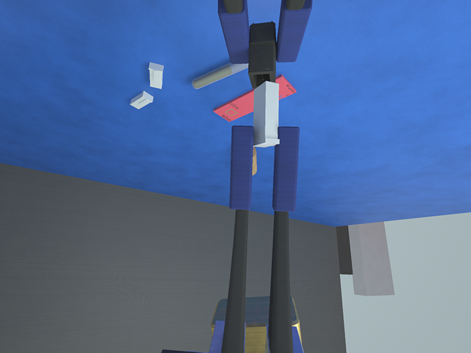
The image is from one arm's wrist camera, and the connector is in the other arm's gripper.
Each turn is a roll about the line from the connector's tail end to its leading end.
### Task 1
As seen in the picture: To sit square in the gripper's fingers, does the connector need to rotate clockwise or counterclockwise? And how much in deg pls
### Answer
26.8° counterclockwise
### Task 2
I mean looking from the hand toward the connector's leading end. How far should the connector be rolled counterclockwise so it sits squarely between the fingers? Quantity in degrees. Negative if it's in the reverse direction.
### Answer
+26.8
